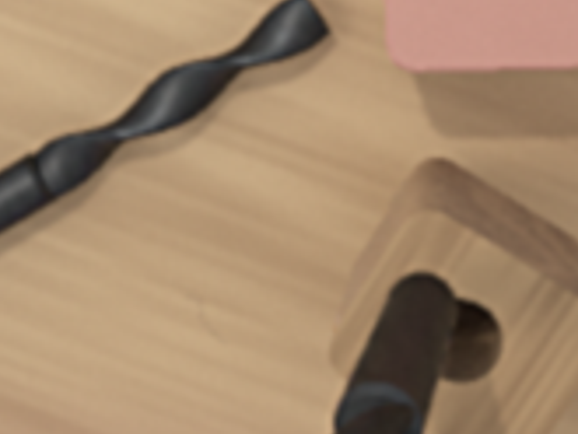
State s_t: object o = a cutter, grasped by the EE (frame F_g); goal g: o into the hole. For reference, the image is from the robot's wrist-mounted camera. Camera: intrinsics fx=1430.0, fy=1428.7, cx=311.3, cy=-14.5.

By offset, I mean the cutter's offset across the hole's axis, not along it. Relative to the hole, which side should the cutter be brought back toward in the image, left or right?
Right
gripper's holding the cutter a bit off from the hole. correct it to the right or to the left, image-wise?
to the right
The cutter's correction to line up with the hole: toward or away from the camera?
Away
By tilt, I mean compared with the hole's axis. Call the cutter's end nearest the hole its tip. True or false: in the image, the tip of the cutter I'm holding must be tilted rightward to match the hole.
False
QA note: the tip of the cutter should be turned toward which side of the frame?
Left
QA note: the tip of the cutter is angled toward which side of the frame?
Right
